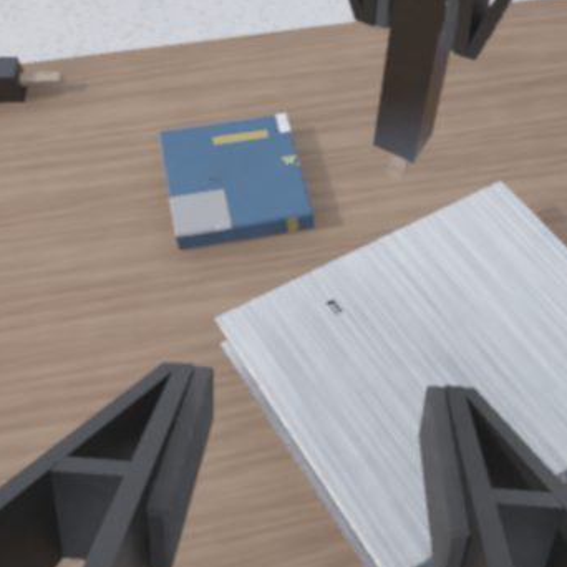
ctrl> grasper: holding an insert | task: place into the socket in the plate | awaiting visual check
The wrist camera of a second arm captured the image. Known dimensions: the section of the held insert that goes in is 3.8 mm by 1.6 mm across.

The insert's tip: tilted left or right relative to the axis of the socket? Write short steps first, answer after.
Tip at (396, 175)
30 mm back along its center line: (416, 66)
If it were straight, that would be at (407, 56)
The difference has a component of 8.9 px right
At about 5.43 px/mm, that's 8.9 / 5.43 = 1.6 mm
Its back end leans asin(1.6 / 30) = 3° that way, so its tip points left
=> Left
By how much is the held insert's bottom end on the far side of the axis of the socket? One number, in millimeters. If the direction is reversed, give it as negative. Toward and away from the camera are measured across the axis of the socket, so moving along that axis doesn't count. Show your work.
Tip at (396, 175), socket at (334, 307)
Gap along the axis ≈ 26.2 mm
Pushed straight in, it lands at (389, 253)
Its miss has a component of 56.2 px away from the camera
Scale that way ≈ 3.29 px/mm
Offset = 56.2 / 3.29 = 17.1 mm
=> 17.1
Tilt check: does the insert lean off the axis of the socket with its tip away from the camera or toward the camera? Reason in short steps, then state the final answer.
If it were straight, the insert would be seen about 45° from end-on
It's seen about 41° from end-on
Its back end leans 45 - 41 = 4° toward the camera, so its tip points away from the camera
=> Away
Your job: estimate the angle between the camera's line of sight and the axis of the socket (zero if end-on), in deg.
36°
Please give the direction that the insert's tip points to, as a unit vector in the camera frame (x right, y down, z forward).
[-0.09, 0.43, 0.90]
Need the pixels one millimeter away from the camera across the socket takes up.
3.4
